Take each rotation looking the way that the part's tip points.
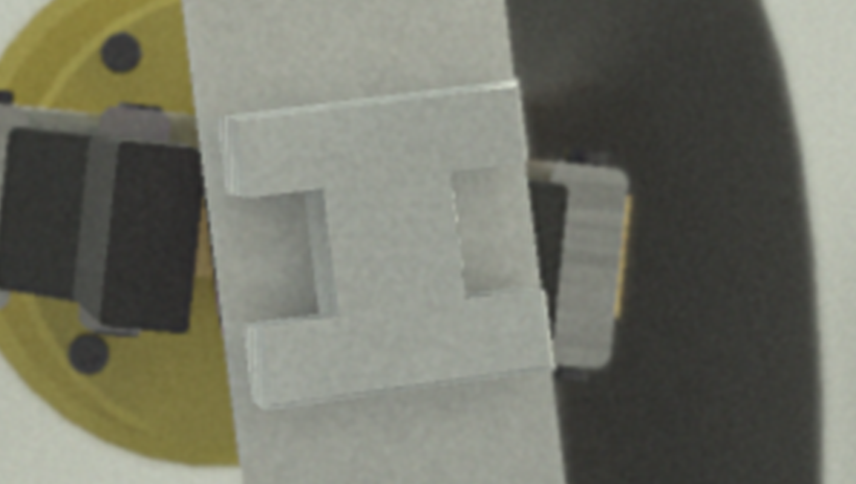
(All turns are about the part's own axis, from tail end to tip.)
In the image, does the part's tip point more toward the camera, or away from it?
toward
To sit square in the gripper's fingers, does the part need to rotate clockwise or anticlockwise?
anticlockwise
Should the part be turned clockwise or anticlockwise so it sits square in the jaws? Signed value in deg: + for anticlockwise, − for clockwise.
13
